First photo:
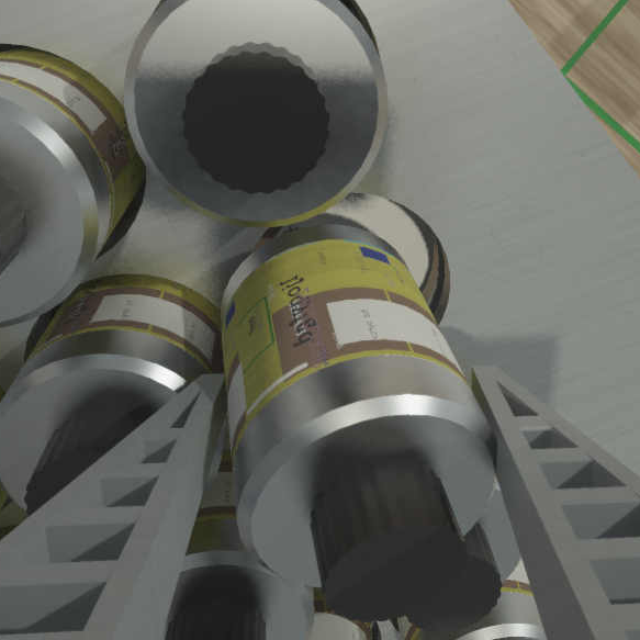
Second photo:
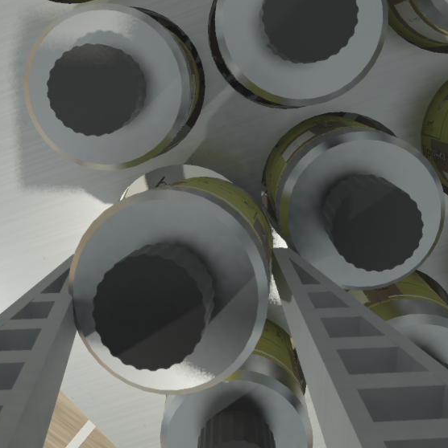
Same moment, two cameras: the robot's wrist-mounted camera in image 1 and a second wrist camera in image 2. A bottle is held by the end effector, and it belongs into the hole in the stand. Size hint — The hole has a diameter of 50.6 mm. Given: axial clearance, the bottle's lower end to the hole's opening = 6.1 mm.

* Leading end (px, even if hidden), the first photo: (318, 304)
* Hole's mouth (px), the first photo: (348, 291)
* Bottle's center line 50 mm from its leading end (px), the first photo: (368, 474)
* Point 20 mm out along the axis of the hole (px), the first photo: (357, 333)
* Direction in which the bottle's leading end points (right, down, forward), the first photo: [-0.25, -0.48, 0.84]
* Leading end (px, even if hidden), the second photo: (204, 244)
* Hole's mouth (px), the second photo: (183, 237)
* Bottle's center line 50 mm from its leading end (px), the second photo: (170, 286)
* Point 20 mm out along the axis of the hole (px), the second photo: (177, 259)
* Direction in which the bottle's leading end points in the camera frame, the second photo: [0.15, 0.02, 0.99]
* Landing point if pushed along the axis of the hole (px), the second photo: (205, 238)
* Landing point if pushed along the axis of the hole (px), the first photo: (317, 292)
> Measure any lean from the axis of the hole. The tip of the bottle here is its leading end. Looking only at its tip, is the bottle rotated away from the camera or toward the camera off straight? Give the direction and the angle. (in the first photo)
Toward the camera, 9°
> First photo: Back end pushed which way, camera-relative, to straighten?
Toward the camera.
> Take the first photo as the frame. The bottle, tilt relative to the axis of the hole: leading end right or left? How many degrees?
Left, 6°
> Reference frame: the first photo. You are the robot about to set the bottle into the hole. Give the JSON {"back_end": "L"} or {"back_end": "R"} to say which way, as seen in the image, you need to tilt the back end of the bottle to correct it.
{"back_end": "L"}
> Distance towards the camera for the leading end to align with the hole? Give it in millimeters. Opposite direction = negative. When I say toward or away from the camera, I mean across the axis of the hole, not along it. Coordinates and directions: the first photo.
-1.1
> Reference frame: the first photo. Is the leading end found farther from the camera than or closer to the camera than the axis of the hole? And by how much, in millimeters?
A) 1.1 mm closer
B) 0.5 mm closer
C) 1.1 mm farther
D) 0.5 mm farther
A
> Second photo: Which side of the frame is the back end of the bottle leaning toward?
Left
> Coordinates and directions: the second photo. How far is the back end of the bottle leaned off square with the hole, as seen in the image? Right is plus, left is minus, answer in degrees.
-8°
